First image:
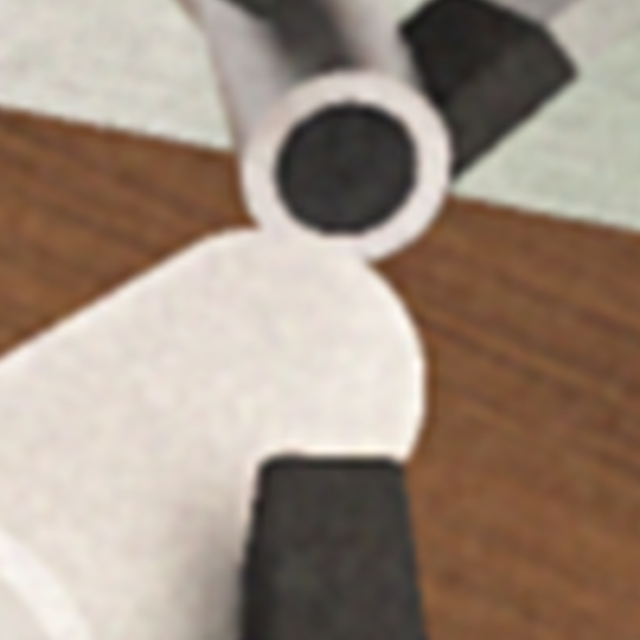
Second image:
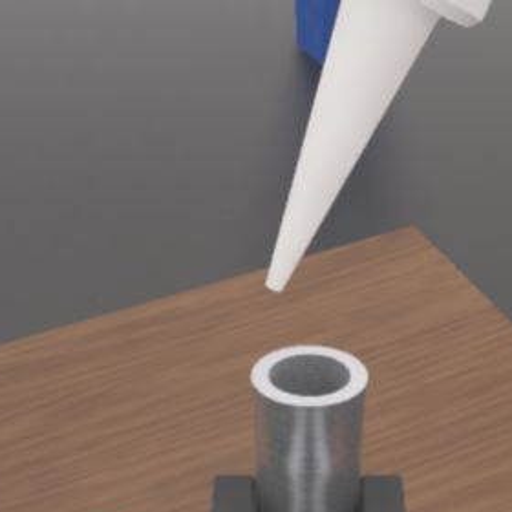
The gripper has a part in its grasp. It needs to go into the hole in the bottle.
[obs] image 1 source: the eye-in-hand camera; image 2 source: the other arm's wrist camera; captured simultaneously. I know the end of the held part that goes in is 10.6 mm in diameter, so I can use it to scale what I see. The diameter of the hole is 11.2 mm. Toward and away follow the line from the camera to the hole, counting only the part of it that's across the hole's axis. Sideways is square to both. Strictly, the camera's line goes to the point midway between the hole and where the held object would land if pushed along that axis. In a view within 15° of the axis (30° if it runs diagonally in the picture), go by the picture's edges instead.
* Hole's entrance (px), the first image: (346, 170)
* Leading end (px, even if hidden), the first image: (367, 295)
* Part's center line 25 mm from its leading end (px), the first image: (301, 353)
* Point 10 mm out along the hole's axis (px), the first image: (364, 219)
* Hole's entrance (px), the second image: (309, 374)
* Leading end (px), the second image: (273, 287)
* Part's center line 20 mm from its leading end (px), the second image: (338, 130)
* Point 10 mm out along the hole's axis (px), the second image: (310, 305)
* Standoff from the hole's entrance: 1.10 cm
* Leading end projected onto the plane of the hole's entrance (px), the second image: (275, 362)
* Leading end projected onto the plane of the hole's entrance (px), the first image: (347, 238)
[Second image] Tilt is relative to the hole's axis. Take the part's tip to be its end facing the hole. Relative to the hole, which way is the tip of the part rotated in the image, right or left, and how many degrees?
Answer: Left, 23 degrees
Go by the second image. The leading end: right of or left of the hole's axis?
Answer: Left
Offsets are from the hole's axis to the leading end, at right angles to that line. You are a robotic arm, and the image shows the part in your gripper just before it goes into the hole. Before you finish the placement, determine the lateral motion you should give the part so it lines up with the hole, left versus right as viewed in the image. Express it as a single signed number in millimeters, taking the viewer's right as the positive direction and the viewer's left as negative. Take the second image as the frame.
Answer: +4.6 mm
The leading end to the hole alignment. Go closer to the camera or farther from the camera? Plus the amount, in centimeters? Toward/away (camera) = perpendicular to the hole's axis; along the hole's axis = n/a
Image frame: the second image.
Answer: 0.31 cm closer
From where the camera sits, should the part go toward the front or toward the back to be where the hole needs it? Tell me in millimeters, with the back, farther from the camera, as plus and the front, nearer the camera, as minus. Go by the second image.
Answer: -3.1 mm
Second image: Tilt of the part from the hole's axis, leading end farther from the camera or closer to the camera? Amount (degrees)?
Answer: 6° closer
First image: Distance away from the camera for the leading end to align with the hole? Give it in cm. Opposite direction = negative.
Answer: -0.54
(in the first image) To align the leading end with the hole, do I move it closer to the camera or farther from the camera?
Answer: Closer
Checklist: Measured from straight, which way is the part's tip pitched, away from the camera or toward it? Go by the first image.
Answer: The tip is pitched 20° away from the camera.
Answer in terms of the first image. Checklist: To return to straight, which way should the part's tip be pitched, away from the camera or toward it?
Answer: The tip should be pitched 20° toward the camera.
